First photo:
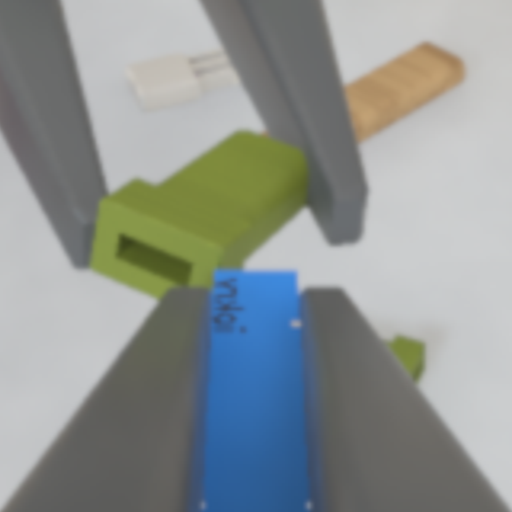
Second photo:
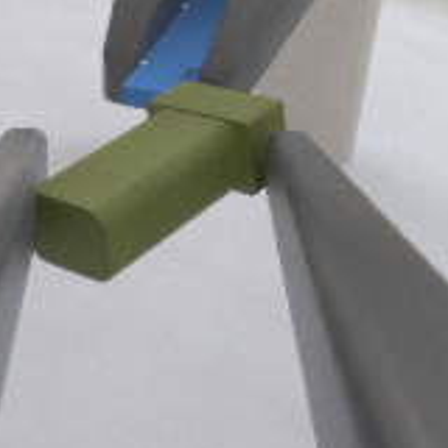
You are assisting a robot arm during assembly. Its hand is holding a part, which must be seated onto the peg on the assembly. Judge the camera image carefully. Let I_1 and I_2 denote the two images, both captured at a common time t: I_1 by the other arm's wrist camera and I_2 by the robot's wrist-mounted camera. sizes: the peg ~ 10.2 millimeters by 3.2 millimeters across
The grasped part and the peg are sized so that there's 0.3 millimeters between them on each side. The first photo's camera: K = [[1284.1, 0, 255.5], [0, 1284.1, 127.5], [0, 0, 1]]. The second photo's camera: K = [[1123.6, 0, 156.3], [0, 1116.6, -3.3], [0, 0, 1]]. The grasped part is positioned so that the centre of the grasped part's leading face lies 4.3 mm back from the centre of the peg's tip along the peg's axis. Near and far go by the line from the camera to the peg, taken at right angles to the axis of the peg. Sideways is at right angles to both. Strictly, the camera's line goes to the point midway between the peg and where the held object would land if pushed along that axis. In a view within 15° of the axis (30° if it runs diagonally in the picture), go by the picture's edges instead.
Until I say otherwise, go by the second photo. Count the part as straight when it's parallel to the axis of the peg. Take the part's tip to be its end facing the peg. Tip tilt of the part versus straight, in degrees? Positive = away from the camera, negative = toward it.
-18°
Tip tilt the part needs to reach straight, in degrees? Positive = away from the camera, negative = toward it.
+18°
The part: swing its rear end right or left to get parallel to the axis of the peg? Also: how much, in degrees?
20° right
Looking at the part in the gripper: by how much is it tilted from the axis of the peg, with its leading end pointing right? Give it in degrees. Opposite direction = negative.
20
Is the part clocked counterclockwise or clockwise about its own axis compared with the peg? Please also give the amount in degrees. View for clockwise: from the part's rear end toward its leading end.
10° counterclockwise
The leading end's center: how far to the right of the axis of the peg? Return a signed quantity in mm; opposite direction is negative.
11.8
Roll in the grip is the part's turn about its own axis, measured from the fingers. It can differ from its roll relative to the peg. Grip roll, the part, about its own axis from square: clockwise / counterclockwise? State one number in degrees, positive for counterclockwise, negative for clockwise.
10
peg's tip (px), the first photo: [255, 281]
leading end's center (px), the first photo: [153, 260]
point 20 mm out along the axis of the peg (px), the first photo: [255, 197]
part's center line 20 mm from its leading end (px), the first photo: [225, 204]
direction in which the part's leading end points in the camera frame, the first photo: [-0.43, 0.30, -0.85]
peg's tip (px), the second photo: [155, 100]
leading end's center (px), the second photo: [235, 123]
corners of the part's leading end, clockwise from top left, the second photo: [182, 78], [284, 98], [292, 171], [191, 146]
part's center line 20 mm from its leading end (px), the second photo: [144, 184]
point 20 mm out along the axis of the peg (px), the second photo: [117, 155]
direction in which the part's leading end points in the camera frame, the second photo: [0.64, -0.32, 0.70]
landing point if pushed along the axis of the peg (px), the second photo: [240, 112]
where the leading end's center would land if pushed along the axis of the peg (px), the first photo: [151, 279]
